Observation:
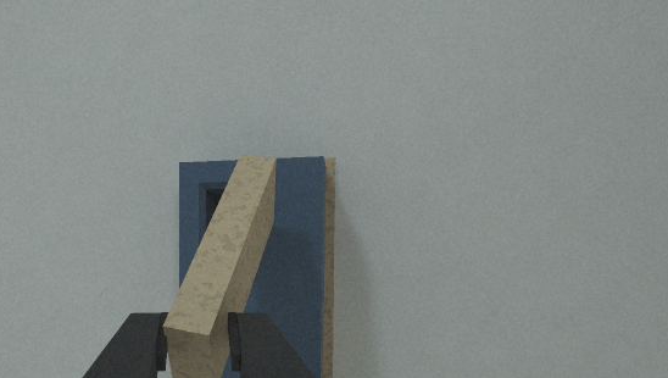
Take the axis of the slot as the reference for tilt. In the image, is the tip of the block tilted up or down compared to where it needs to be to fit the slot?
up
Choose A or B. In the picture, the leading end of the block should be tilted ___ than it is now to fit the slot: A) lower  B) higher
A
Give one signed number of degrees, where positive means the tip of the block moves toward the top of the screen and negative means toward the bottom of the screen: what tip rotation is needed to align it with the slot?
-42
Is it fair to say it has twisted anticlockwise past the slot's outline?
No
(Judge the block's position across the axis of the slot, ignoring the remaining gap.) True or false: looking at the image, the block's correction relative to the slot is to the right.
False
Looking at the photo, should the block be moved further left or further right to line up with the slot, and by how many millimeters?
Further left, 12 mm
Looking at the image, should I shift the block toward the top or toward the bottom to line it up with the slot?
Shift it toward the bottom of the image.
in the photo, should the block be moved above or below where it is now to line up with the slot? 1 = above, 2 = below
2
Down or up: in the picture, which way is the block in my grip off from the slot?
up
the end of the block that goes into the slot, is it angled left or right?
right
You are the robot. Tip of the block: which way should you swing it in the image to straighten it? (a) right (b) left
b
